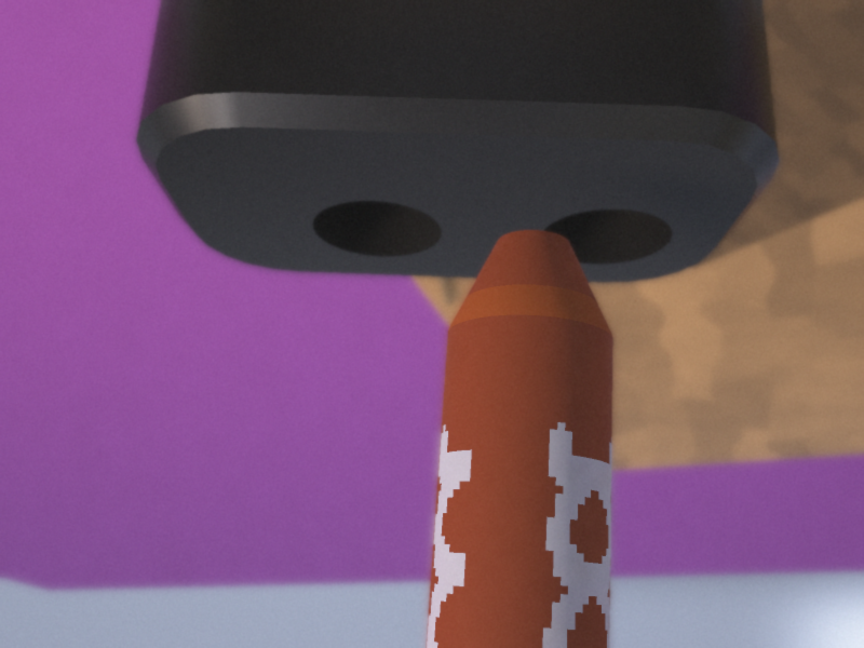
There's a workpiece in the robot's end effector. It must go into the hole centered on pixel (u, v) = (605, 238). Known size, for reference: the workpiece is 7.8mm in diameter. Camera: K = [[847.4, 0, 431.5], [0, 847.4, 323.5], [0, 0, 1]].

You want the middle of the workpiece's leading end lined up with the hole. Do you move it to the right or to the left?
Right
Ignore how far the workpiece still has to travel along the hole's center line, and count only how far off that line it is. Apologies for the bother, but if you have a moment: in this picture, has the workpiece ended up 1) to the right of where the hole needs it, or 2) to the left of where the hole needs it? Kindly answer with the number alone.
2
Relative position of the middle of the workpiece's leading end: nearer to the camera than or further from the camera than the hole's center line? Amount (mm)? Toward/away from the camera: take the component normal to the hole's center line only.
Nearer, 12.0 mm
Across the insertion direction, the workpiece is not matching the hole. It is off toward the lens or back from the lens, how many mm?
Toward the lens, 12.0 mm.
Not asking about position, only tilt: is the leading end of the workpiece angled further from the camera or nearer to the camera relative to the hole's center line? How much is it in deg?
Nearer, 2°
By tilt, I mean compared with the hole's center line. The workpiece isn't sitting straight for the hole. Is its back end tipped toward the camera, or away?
Away
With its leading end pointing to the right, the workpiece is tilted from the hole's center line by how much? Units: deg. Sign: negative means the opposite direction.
2
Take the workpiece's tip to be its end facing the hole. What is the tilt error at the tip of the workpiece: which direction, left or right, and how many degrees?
Right, 2°
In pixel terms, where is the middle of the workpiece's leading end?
[533, 244]
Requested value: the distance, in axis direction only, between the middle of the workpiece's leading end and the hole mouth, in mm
5.7 mm
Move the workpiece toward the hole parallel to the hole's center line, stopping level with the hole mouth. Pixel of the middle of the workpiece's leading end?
[533, 142]
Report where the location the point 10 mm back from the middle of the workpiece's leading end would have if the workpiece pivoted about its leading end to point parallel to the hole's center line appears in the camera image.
[532, 447]
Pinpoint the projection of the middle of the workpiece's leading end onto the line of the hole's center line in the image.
[607, 323]
